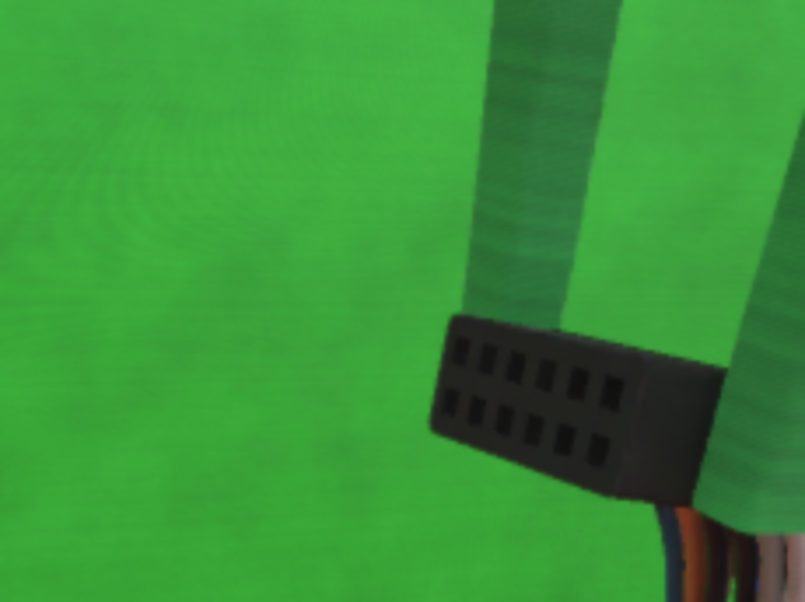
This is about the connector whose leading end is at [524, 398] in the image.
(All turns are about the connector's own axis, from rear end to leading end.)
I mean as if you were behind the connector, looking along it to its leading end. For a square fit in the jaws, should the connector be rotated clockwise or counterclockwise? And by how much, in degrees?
counterclockwise, 6°
